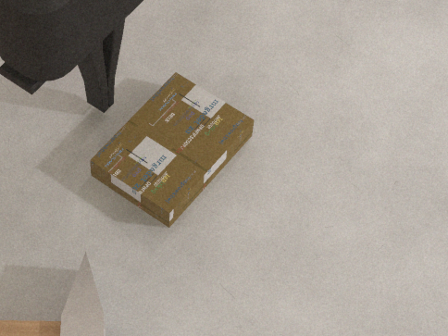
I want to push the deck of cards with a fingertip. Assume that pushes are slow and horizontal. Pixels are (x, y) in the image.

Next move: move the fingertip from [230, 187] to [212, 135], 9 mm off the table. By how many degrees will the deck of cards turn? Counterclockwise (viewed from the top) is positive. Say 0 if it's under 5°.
26
